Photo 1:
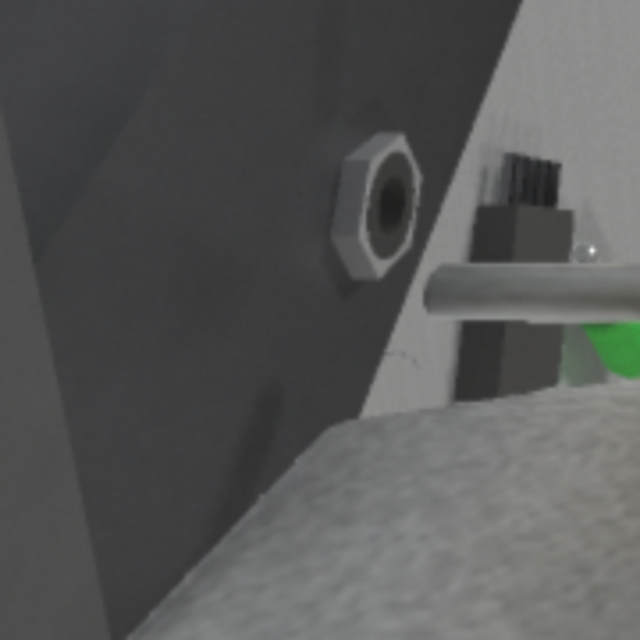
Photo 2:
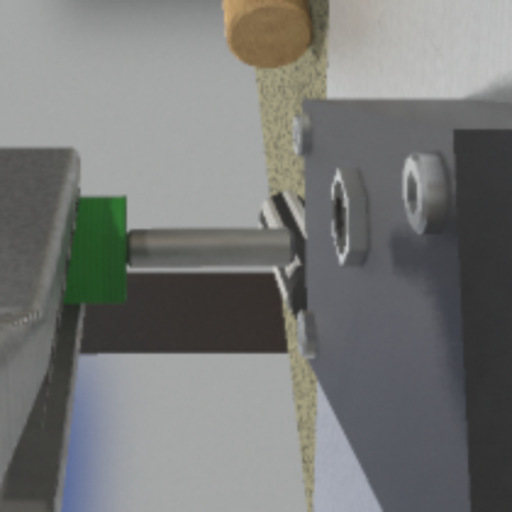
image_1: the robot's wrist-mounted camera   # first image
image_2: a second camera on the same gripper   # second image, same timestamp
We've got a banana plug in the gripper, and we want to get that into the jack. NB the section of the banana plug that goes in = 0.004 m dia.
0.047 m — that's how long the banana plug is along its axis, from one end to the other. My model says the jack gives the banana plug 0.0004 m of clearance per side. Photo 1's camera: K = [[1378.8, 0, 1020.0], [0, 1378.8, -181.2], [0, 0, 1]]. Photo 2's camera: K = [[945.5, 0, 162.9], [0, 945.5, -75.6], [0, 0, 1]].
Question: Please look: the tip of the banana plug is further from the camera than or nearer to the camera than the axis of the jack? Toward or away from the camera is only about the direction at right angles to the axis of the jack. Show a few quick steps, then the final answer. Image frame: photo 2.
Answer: Photo 2: tip at x=293, y=246, jack at x=339, y=217
Photo 1: tip at x=431, y=291, jack at x=391, y=204
Let g be the gap along the axis, d the offset away from photo 2's camera, and s the offset downward in photo 2
s ≈ 3.2 mm
In photo 2 it looks 5.0 mm out along the axis: 0.98 g + 0.18 d = 5.0
In photo 1 it looks 6.1 mm across the axis (down is positive): -0.89 d - 0.45 s = 6.1
Solving: g = 6.7 mm, d = -8.5 mm
So: nearer

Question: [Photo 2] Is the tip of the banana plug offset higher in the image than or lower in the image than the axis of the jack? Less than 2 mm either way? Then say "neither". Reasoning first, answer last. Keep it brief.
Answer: Tip at x=293, y=246, jack at x=339, y=217
Gap along the axis ≈ 6.6 mm
Pushed straight in, it lands at x=355, y=246
Its miss has a component of 29.7 px toward the bottom of the picture
Scale that way ≈ 9.4 px/mm
Offset = 29.7 / 9.4 = 3.2 mm
So: lower
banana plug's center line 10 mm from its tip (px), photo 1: x=566, y=292
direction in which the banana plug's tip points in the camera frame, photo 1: [-1.00, 0.00, 0.01]
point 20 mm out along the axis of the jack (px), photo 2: x=168, y=217
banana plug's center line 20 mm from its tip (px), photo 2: x=107, y=248
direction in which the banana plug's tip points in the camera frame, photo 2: [1.00, -0.01, 0.01]
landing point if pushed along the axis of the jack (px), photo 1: x=341, y=291
